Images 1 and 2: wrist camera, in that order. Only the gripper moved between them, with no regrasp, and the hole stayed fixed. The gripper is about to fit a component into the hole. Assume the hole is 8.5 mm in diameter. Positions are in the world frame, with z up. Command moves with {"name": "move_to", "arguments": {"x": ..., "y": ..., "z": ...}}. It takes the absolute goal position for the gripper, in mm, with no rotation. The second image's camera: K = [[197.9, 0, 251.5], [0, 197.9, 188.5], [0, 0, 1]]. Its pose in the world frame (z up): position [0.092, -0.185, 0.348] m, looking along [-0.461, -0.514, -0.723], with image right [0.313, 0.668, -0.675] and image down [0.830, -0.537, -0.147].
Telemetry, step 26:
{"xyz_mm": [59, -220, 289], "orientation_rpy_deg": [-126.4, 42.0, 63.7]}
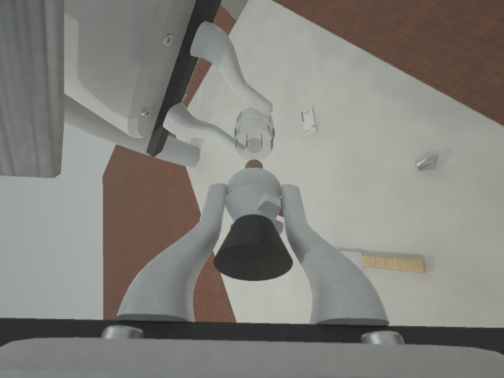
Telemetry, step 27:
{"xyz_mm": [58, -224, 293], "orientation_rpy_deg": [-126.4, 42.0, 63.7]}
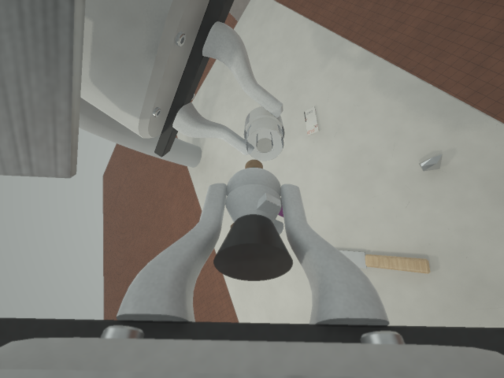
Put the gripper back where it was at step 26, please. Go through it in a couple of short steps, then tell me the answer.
Now at [58, -224, 293]
Move by [1, 4, -4]
x: 58 + 1 = 59
y: -224 + 4 = -220
z: 293 - 4 = 289
So: {"name": "move_to", "arguments": {"x": 59, "y": -220, "z": 289}}
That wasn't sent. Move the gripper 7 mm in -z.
{"name": "move_to", "arguments": {"x": 58, "y": -224, "z": 286}}
